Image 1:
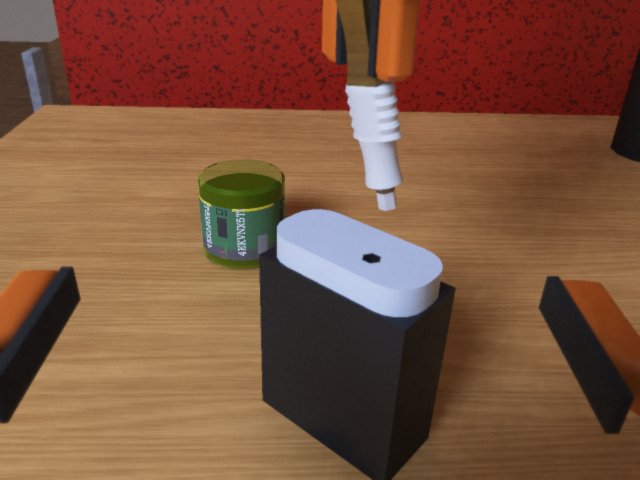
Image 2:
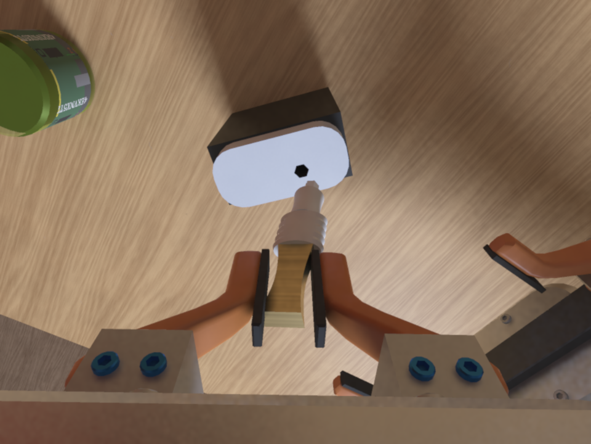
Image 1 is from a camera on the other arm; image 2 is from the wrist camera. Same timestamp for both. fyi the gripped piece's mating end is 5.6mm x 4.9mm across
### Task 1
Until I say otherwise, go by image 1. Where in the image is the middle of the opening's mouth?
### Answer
[371, 258]
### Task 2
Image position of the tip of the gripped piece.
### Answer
[388, 206]
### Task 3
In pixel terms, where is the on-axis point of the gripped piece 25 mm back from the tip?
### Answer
[375, 125]
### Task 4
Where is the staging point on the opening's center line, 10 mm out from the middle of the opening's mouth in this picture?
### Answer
[374, 230]
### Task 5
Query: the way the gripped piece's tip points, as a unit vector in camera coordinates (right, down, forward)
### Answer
[0.19, 0.87, 0.46]
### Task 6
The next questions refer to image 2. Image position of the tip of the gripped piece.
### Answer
[311, 185]
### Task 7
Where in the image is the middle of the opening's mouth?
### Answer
[301, 171]
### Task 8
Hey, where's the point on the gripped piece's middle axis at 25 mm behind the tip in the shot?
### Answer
[302, 227]
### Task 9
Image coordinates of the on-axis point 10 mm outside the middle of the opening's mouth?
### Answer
[301, 179]
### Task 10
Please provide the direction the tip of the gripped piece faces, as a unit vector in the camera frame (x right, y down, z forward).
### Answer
[0.16, -0.63, 0.76]
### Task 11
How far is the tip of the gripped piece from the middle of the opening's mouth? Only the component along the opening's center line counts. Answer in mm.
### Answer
19 mm
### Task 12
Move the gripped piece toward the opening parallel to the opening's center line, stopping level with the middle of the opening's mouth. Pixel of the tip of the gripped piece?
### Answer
[310, 168]
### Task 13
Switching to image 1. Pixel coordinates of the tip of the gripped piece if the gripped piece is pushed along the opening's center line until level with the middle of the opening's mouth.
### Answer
[382, 262]
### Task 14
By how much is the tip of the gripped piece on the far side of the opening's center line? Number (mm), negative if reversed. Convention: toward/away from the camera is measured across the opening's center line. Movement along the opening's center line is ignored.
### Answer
-2
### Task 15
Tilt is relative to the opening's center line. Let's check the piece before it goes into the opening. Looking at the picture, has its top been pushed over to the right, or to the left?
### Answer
Left
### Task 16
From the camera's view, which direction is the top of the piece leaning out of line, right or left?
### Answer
Left
